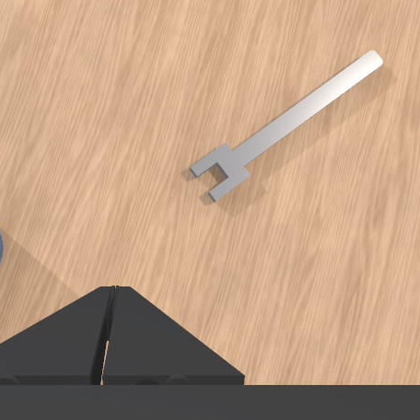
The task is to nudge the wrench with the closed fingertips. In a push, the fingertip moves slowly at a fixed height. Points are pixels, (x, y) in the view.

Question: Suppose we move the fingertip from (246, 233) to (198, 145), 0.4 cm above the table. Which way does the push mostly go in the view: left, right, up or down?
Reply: up

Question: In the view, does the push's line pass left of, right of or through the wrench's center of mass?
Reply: Left of it

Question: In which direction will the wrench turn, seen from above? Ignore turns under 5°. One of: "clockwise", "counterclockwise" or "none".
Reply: clockwise
